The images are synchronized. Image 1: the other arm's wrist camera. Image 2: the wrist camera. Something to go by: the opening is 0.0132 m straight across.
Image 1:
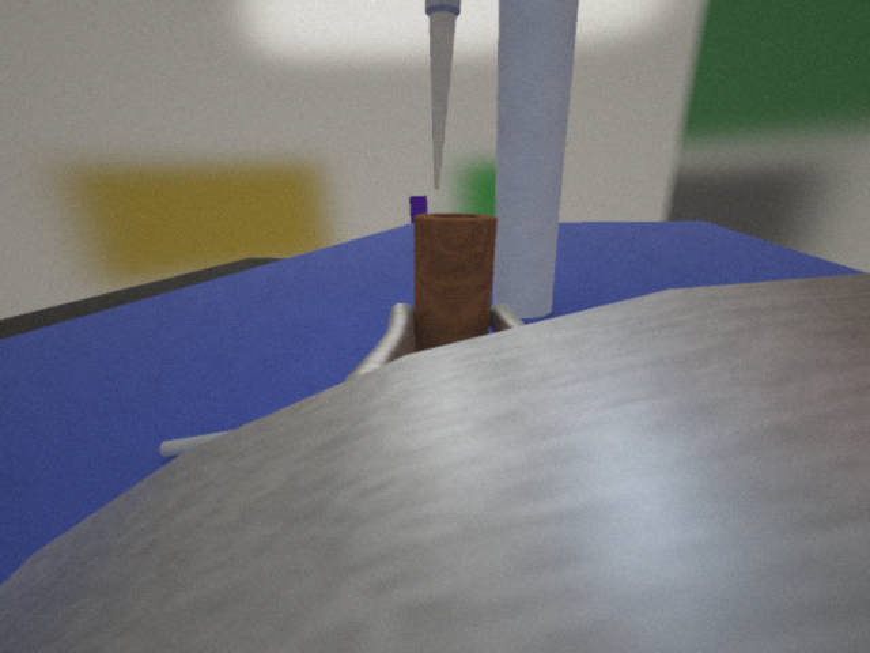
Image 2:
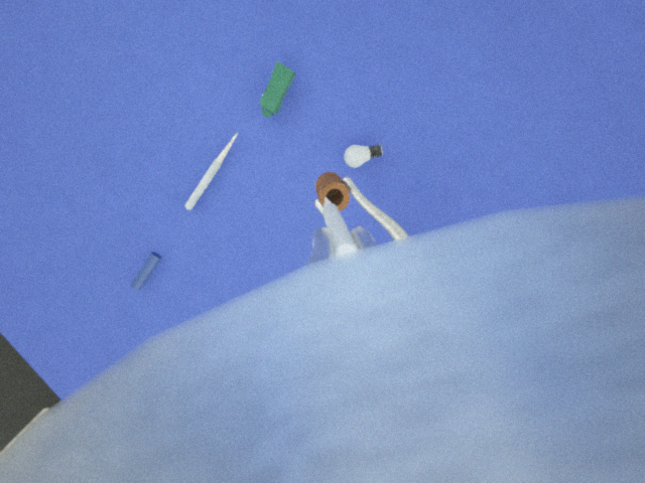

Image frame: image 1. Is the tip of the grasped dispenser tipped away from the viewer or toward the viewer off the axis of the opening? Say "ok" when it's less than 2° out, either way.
ok
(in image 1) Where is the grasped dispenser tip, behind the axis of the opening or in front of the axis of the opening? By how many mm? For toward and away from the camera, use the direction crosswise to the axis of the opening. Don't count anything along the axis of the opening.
Behind, 4.9 mm
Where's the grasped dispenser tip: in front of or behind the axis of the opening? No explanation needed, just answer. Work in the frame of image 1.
Behind
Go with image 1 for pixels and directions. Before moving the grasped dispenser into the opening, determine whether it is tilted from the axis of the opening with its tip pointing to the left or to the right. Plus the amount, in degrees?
Left, 1°
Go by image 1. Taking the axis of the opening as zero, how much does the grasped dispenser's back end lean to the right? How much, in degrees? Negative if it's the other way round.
1
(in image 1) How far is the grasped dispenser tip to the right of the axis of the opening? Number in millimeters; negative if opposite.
-5.5
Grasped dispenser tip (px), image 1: (436, 189)
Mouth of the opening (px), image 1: (455, 215)
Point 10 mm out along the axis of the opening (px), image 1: (457, 176)
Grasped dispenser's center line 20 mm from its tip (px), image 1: (439, 107)
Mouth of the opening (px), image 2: (334, 197)
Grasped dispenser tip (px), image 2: (325, 197)
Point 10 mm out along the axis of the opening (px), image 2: (335, 200)
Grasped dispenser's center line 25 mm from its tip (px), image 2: (328, 205)
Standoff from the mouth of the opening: 6.6 mm
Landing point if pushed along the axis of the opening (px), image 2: (324, 196)
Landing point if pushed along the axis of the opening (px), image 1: (436, 214)
